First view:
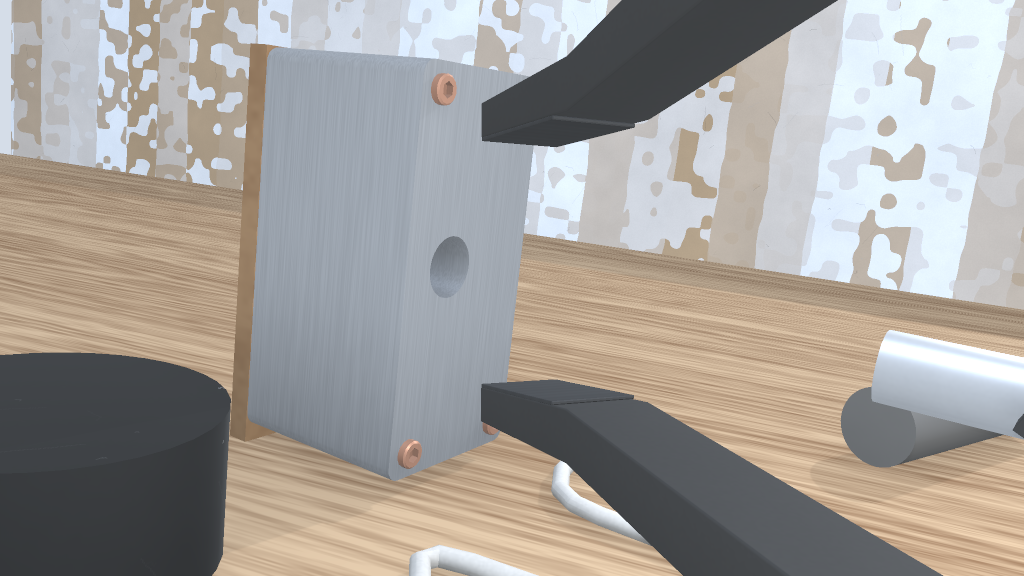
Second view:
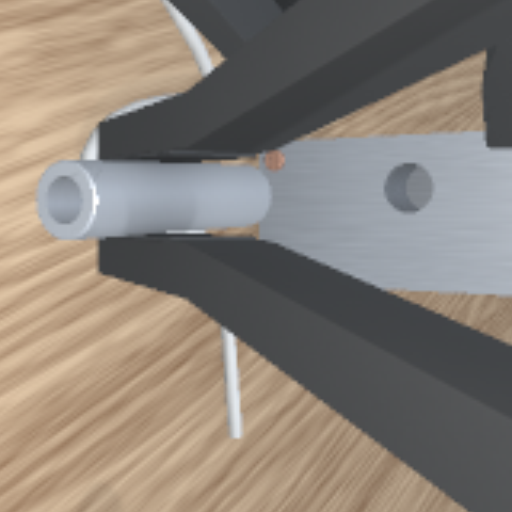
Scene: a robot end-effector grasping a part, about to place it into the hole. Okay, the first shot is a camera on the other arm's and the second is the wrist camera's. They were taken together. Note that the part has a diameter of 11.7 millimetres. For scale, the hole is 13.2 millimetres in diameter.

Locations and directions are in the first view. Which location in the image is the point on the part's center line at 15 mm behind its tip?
[987, 390]

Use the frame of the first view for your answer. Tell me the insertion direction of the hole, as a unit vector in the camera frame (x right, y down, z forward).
[-0.82, -0.19, 0.53]

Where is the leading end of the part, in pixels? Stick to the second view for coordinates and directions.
[243, 195]

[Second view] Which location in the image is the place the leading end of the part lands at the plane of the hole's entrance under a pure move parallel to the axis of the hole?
[408, 191]

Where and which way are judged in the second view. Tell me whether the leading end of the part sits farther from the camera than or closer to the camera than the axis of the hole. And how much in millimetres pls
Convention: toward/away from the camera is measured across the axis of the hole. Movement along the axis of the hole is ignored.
closer, 0.1 mm

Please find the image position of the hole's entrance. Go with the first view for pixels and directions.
[450, 267]

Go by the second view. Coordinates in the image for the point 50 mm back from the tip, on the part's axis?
[69, 200]

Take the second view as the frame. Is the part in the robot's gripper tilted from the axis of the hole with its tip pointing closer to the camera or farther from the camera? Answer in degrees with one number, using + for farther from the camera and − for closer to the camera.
0

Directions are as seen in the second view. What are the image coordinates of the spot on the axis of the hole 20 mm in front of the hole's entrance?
[379, 188]

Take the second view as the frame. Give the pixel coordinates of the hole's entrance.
[408, 188]

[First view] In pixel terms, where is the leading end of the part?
[881, 365]

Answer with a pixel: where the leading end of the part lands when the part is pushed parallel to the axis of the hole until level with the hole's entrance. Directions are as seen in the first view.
[452, 266]

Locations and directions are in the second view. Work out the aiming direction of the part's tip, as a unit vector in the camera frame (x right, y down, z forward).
[0.61, -0.04, 0.80]
